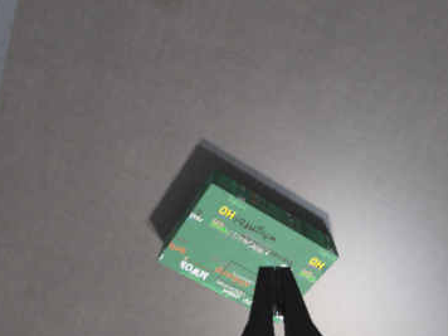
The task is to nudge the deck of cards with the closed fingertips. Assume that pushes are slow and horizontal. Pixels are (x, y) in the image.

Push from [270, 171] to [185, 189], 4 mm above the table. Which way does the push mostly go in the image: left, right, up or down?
left

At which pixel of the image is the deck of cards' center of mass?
[247, 250]

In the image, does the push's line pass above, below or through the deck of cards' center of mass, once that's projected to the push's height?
Above it

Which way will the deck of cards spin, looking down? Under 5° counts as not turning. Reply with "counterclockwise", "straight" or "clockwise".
counterclockwise
